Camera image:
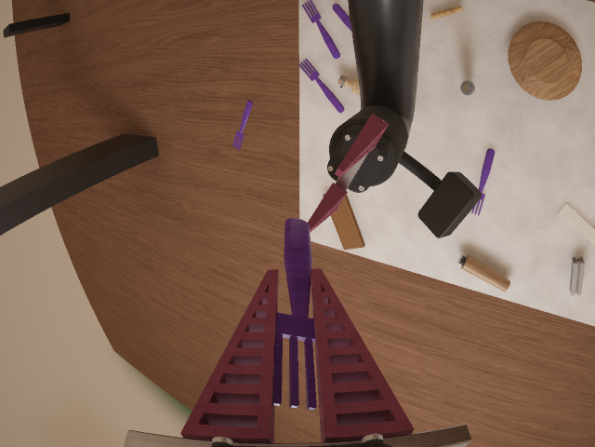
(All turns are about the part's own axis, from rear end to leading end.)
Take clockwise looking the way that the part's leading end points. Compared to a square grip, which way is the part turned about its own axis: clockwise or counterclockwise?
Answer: Clockwise
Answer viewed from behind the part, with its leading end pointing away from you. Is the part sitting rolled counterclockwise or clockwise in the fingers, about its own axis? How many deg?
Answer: Clockwise, 15°
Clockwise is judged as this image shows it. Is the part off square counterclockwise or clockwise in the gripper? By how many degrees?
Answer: Clockwise, 15°
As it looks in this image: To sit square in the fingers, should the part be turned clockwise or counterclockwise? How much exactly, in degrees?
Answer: Counterclockwise, 15°
